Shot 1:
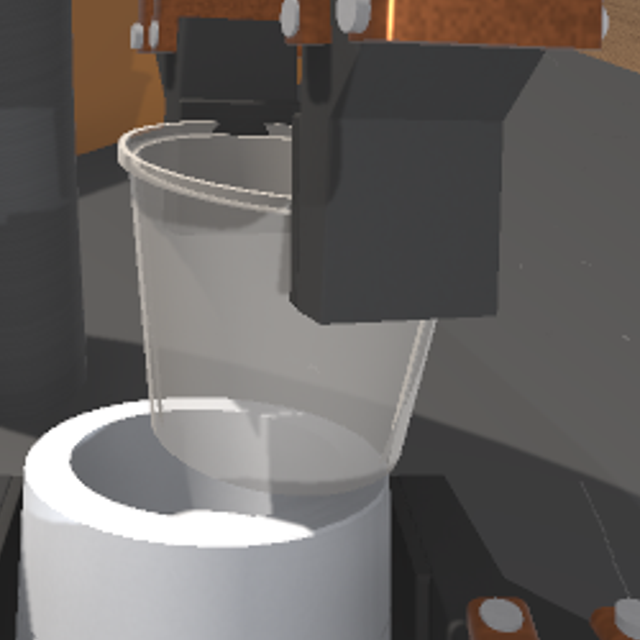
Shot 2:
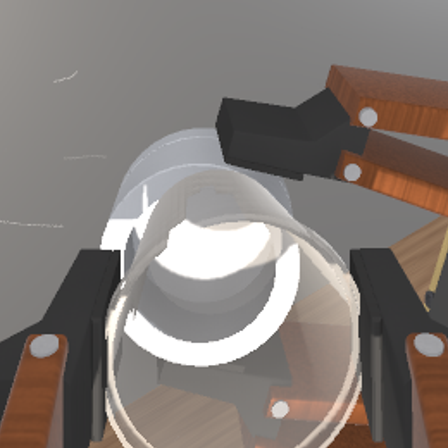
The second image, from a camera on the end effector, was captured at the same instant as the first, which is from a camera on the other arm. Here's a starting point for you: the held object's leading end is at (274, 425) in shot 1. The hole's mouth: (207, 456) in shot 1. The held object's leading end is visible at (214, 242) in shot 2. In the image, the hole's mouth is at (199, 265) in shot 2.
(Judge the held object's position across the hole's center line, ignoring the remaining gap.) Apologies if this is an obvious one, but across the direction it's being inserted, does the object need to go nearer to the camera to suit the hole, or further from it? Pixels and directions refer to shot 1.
further
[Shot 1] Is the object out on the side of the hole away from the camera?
No
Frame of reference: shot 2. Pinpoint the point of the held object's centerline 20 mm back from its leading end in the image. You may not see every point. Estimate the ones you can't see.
(224, 292)
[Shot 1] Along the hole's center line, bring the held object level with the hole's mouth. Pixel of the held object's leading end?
(273, 462)
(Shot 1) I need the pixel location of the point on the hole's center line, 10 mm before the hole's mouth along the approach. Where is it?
(208, 382)
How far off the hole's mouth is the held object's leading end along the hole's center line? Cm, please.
0.49 cm
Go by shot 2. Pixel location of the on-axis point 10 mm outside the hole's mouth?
(197, 290)
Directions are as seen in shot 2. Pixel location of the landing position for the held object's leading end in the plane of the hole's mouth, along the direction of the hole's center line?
(215, 231)
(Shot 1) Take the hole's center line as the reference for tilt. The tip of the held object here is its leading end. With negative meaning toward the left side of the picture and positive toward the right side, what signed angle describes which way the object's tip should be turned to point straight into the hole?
+3.9°
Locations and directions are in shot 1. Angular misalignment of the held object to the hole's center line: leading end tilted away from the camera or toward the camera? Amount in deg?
6.7 degrees away
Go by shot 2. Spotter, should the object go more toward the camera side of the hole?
No
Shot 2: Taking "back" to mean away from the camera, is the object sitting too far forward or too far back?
too far forward
